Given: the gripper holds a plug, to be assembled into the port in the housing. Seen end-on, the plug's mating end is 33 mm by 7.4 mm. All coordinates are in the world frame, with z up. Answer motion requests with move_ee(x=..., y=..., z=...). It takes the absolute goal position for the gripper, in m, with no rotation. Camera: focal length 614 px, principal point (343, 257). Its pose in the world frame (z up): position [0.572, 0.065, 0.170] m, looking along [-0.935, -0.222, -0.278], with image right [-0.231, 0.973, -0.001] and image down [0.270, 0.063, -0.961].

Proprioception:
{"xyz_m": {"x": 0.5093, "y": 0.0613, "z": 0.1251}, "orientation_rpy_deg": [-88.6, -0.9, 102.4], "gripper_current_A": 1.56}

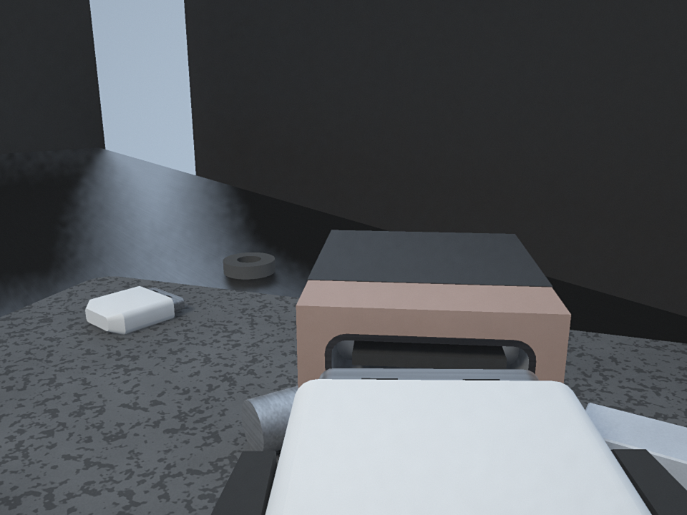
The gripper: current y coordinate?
0.0613

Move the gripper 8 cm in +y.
move_ee(x=0.5093, y=0.1413, z=0.1251)

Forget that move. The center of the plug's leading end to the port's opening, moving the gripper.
move_ee(x=0.4968, y=0.0603, z=0.1234)
